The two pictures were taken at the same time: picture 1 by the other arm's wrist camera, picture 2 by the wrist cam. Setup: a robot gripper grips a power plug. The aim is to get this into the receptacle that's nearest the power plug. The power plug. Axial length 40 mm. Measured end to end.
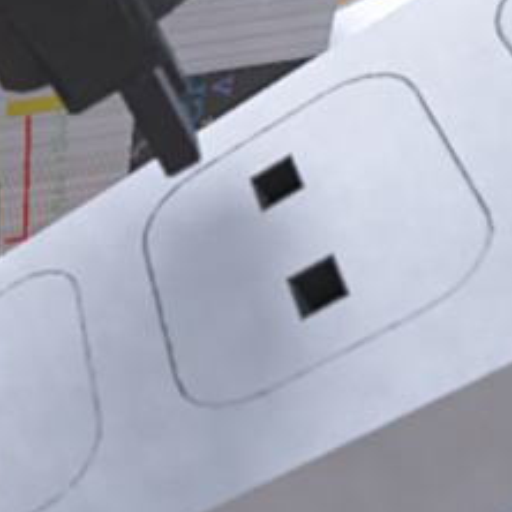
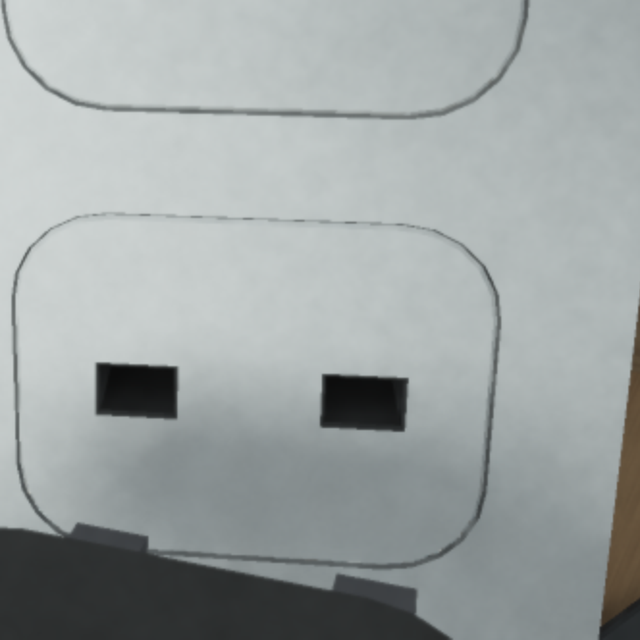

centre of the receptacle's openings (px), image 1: (296, 232)
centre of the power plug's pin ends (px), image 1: (178, 125)
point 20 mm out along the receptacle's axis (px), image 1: (215, 108)
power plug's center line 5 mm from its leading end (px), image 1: (157, 87)
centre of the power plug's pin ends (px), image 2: (240, 572)
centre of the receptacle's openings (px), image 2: (249, 396)
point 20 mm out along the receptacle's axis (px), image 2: (244, 523)
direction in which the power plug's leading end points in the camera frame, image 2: [0.31, -0.21, 0.93]
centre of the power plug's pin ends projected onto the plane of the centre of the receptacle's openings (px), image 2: (245, 435)
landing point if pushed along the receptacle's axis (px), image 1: (262, 249)
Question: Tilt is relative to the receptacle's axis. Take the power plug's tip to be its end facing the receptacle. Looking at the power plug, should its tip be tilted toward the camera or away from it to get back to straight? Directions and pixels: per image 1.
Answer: away
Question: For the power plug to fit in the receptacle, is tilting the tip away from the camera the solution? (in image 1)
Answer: Yes
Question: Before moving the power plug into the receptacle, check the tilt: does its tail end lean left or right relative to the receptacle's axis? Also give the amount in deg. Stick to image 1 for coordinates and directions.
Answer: 5° right
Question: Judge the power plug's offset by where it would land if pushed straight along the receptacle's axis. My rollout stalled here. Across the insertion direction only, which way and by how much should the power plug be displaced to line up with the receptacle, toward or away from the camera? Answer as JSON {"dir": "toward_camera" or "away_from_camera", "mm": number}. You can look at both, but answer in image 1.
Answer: {"dir": "toward_camera", "mm": 1}
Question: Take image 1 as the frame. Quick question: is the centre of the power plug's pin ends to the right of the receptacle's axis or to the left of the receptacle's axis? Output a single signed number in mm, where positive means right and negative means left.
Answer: -4
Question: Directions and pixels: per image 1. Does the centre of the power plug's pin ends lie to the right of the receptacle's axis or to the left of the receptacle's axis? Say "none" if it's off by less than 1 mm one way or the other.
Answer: left
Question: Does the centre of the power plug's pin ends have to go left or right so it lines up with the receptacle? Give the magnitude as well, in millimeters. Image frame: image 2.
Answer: 0 mm
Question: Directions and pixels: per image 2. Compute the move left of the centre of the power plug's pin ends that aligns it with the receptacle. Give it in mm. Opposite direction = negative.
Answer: 0
